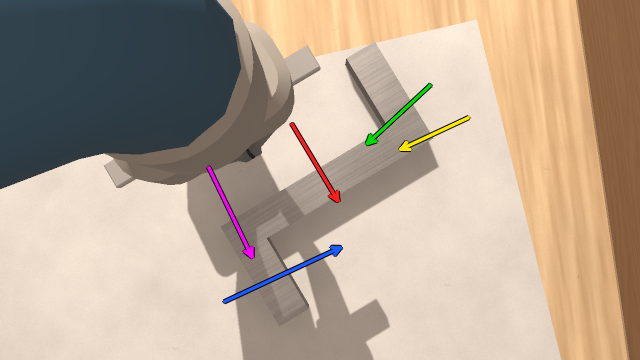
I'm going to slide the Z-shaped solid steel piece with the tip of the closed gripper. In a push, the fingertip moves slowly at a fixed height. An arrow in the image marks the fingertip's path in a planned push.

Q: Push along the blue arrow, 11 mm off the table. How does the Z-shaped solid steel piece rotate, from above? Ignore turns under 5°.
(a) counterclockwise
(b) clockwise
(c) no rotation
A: a
